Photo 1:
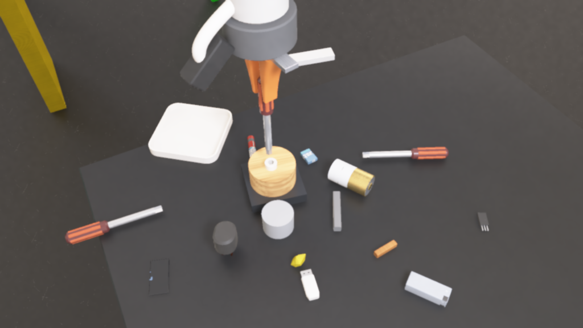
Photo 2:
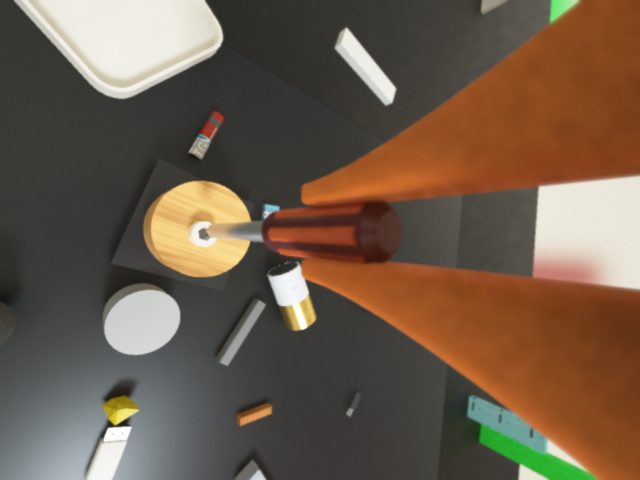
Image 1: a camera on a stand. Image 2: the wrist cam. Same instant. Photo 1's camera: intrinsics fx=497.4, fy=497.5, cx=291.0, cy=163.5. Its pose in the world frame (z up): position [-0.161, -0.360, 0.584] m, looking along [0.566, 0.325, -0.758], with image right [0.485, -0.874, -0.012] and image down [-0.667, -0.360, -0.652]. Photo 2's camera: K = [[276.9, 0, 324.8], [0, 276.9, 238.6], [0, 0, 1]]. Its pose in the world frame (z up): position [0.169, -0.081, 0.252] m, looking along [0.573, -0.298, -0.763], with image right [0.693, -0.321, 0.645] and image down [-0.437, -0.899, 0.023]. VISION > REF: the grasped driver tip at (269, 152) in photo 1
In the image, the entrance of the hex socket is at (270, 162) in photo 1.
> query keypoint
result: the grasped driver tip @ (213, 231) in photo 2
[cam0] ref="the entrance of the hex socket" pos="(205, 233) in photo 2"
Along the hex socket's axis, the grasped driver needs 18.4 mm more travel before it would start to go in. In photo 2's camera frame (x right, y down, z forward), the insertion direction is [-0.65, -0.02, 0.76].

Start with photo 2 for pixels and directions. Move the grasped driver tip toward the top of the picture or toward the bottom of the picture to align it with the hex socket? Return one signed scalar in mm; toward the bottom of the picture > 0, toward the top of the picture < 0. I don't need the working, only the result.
1.9
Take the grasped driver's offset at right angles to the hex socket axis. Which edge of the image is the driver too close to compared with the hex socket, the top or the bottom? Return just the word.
top
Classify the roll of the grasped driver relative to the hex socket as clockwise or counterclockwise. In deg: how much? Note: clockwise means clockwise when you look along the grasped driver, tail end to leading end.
counterclockwise, 21.2°
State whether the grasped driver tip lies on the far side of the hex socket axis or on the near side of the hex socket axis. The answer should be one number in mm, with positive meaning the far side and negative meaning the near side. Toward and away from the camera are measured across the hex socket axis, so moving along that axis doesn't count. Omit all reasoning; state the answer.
-0.8
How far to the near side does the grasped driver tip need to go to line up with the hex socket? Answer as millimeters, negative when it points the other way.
-0.8
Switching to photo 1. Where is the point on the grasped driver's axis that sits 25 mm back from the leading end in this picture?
(268, 140)
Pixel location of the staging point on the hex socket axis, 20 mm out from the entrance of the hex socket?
(270, 152)
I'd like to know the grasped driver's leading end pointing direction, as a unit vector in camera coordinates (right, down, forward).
[0.01, 0.66, 0.76]
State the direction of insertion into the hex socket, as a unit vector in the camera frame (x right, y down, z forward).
[0.01, 0.65, 0.76]
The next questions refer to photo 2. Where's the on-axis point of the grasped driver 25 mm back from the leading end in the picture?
(229, 231)
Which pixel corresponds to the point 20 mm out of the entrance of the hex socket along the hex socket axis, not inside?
(215, 234)
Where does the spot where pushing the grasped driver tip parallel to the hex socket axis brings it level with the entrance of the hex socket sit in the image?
(204, 231)
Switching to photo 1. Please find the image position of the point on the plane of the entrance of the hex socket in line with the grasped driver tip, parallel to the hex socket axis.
(269, 161)
